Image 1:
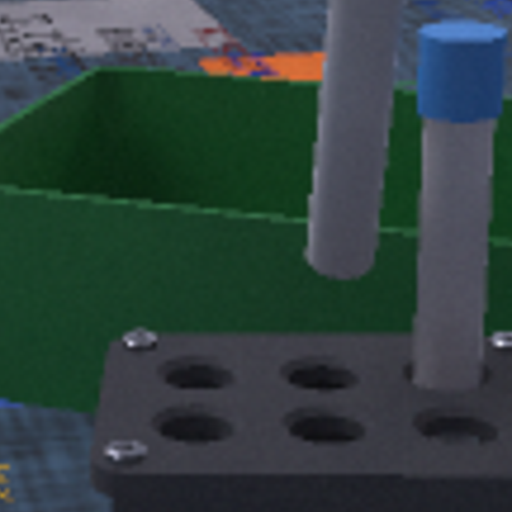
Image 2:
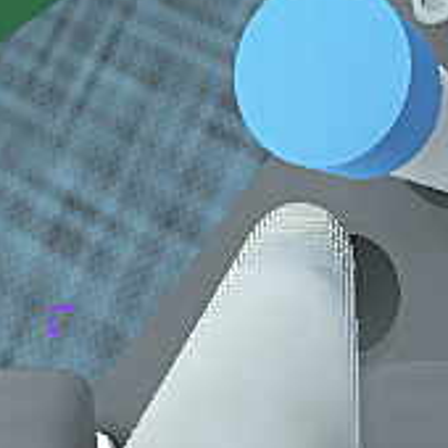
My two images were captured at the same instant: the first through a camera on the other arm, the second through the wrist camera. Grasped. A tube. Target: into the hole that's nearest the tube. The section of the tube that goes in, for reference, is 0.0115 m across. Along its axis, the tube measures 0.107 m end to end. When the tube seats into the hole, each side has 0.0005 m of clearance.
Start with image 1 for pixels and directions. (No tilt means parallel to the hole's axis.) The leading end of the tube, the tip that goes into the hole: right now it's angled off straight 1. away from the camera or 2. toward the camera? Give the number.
1

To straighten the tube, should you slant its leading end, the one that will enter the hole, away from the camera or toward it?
toward

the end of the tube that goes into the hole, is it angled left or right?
left

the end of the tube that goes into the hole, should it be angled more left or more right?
right

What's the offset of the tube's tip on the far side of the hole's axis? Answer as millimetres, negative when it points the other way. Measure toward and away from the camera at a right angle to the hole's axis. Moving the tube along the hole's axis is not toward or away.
2.2

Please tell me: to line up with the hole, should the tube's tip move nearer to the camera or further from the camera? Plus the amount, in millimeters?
nearer, 2.2 mm

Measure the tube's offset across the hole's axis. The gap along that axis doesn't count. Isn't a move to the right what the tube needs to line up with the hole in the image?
No

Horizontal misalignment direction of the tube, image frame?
right

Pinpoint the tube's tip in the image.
(340, 260)

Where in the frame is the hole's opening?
(323, 372)

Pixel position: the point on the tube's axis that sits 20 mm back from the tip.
(350, 161)

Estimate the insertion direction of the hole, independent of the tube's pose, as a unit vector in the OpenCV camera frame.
[0.01, 0.93, 0.37]

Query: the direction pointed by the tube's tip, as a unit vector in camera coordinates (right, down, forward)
[-0.03, 0.78, 0.62]

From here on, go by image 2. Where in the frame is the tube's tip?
(298, 262)

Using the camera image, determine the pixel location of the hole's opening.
(346, 293)

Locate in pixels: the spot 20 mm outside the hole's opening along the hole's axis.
(296, 298)

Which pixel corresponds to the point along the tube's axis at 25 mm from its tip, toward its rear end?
(285, 313)

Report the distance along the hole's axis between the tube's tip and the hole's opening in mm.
19.6 mm

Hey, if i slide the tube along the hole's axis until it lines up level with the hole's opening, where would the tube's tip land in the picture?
(346, 262)

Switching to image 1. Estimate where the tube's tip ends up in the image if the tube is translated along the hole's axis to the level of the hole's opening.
(337, 368)
